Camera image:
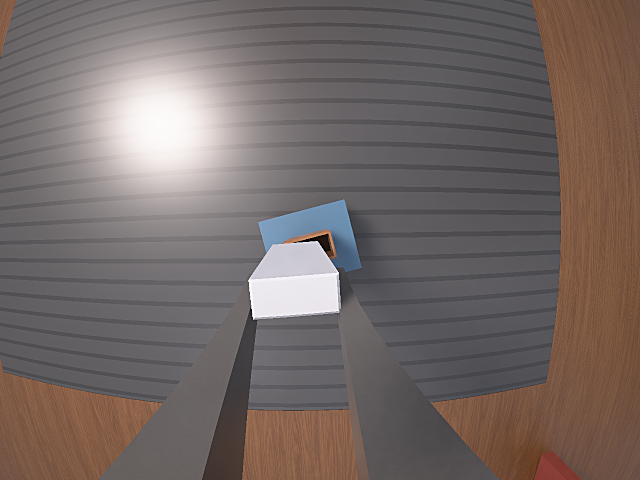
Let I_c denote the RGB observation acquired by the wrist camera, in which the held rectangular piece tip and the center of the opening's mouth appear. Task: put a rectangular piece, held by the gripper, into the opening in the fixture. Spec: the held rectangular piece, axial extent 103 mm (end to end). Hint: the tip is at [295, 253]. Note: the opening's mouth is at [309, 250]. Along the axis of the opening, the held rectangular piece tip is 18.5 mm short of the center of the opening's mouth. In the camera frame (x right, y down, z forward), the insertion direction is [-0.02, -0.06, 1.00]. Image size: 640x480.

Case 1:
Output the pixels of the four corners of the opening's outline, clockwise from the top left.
[284, 244], [328, 233], [334, 255], [290, 267]

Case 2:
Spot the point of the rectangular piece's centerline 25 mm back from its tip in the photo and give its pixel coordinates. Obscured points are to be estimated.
[295, 259]

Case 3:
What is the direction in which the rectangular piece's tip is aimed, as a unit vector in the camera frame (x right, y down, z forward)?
[-0.06, -0.08, 0.99]

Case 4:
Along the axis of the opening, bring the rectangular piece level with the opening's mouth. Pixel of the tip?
[297, 250]

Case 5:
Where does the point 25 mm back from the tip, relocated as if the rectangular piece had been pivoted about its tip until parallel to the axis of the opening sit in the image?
[293, 257]

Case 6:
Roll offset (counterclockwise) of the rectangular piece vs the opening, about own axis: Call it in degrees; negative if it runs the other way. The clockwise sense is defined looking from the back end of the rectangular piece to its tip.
-10

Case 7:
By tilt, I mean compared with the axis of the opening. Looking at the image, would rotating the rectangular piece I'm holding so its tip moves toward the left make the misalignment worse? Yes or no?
Yes

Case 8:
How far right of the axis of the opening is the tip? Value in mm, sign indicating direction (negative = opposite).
-7.4

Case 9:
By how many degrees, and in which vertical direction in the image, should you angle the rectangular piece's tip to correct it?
2° down
